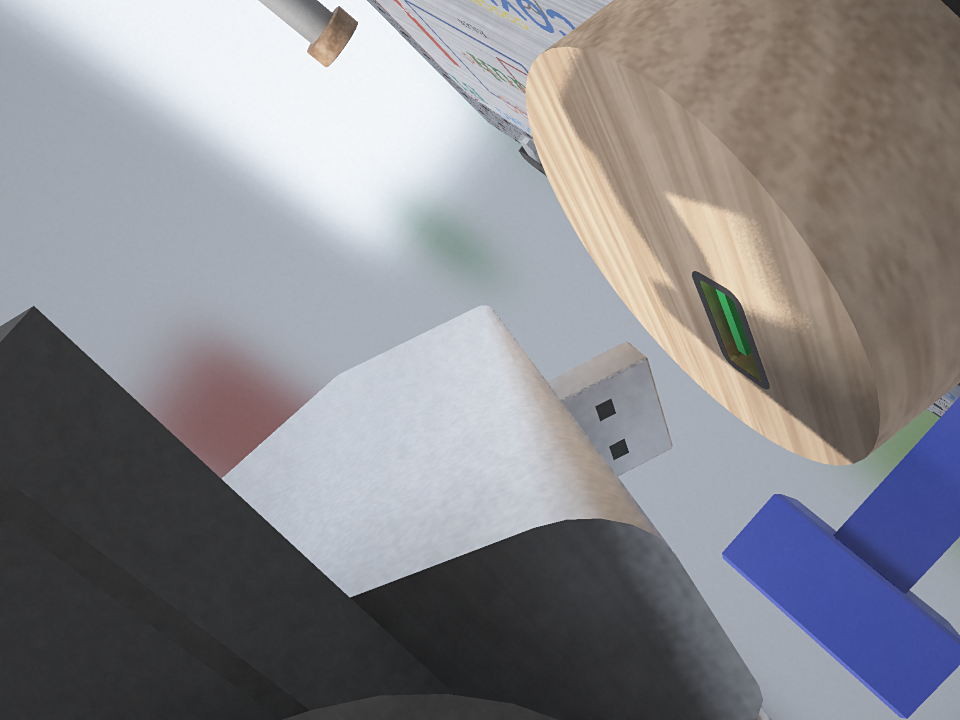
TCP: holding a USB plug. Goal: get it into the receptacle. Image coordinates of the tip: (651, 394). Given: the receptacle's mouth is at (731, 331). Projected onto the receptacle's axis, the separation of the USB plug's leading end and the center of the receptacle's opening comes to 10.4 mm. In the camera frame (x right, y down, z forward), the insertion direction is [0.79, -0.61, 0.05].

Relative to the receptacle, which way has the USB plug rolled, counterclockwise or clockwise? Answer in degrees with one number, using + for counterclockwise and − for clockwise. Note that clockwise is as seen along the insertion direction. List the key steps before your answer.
Across its tip, its midline runs from (637, 348) to (663, 437)
Matched to the receptacle, that would run from (640, 351) to (660, 434)
So it's rolled about 7° counterclockwise
=> 7
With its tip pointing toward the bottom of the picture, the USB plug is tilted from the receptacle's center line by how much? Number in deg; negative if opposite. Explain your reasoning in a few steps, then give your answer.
Tip at (651, 394)
10 mm back along its center line: (565, 438)
If it were straight, that would be at (575, 453)
The difference has a component of 17.9 px toward the top of the picture
At about 9.87 px/mm, that's 17.9 / 9.87 = 1.8 mm
Its rear end leans asin(1.8 / 10) = 10° that way, so its tip points toward the bottom of the picture
=> 10
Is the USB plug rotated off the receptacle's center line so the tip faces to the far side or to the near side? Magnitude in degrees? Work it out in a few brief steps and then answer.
Tip at (651, 394)
10 mm back along its center line: (565, 438)
If it were straight, that would be at (575, 453)
The difference has a component of 0.6 px to the near side
At about 0.75 px/mm, that's 0.6 / 0.75 = 0.8 mm
Its rear end leans asin(0.8 / 10) = 5° that way, so its tip points to the far side
=> 5° to the far side
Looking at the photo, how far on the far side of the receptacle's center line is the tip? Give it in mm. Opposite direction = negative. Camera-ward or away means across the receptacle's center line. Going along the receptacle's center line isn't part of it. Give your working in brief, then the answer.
Tip at (651, 394), receptacle at (731, 331)
Gap along the axis ≈ 10.4 mm
Pushed straight in, it lands at (729, 333)
Its miss has a component of 3.2 px to the far side
Scale that way ≈ 3.22 px/mm
Offset = 3.2 / 3.22 = 1.0 mm
=> 1.0
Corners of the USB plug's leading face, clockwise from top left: (626, 339), (648, 357), (674, 448), (653, 427)
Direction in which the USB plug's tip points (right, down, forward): [0.89, -0.44, 0.09]
